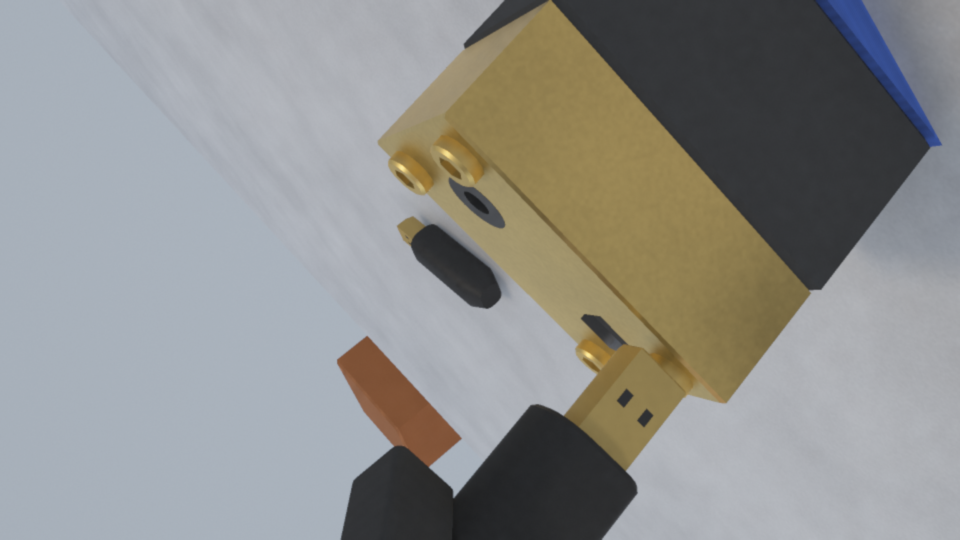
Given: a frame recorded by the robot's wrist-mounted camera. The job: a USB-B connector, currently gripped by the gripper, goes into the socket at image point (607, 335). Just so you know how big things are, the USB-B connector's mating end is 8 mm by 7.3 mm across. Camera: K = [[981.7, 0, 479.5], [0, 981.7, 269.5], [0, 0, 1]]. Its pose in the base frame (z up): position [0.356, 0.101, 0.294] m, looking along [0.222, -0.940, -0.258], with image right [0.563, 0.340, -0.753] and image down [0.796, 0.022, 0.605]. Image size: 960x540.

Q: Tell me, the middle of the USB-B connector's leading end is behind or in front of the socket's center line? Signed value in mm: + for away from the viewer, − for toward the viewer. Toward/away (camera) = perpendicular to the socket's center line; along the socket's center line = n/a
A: -12

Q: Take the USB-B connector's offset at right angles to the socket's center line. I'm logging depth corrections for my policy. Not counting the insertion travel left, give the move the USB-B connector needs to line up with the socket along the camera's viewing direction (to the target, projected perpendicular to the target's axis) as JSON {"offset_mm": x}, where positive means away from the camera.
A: {"offset_mm": 12}

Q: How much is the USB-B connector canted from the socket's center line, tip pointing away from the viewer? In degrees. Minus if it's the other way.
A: 0.1

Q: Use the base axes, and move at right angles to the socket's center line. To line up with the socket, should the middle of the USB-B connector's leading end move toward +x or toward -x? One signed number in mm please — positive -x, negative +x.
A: 0

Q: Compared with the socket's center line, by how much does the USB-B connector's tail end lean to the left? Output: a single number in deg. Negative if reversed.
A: 0.0

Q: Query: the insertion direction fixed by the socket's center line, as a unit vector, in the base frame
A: [-0.17, 0.00, -0.98]

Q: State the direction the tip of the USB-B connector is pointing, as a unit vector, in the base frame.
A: [-0.17, 0.00, -0.98]
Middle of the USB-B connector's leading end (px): (649, 366)
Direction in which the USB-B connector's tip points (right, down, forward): [0.64, -0.74, 0.22]
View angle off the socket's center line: 75.7°
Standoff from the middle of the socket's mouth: 3 mm
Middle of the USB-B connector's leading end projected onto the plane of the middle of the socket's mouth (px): (664, 347)
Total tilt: 0.1°
